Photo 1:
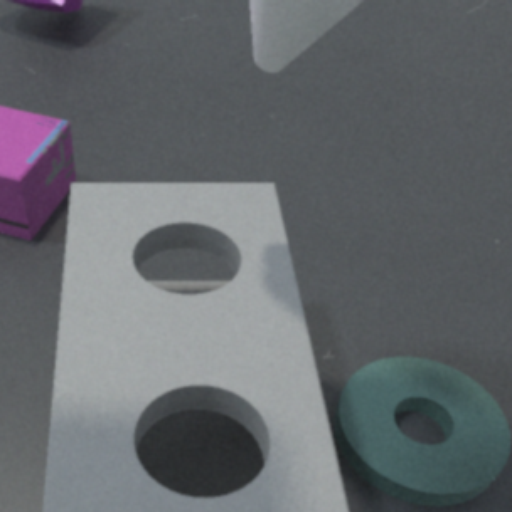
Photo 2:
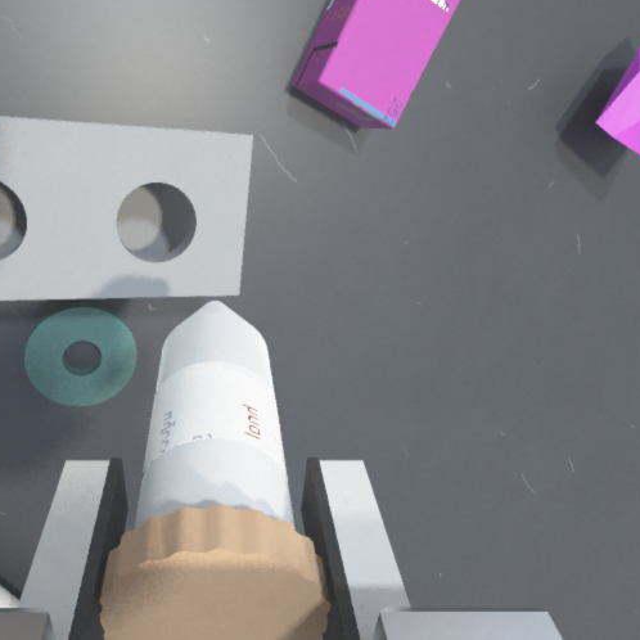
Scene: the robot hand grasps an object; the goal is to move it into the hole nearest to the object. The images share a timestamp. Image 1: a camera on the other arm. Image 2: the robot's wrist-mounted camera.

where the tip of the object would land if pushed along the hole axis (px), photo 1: (244, 233)
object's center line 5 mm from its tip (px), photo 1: (278, 36)
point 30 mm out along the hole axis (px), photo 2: (178, 247)
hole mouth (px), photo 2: (157, 223)
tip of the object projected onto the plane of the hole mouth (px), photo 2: (181, 268)

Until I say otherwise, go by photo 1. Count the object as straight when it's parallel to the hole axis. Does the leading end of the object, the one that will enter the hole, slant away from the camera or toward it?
away

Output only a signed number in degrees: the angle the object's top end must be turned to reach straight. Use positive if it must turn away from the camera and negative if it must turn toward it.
13
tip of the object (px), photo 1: (268, 61)
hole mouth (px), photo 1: (187, 256)
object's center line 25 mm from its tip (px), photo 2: (214, 375)

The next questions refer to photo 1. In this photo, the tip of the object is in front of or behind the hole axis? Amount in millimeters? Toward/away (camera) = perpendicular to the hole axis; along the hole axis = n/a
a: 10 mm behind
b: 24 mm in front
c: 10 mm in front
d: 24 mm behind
a

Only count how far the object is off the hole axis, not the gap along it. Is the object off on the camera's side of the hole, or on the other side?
the other side
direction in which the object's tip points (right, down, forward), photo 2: [0.00, -0.50, 0.87]

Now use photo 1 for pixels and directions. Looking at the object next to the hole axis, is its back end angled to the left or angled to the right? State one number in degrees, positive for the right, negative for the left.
+13

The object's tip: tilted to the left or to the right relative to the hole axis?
left
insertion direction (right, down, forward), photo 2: [-0.27, -0.34, 0.90]
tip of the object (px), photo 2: (214, 310)

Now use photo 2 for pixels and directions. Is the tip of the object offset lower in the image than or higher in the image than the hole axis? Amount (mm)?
lower, 14 mm

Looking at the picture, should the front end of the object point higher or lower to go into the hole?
lower

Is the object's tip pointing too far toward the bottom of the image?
No
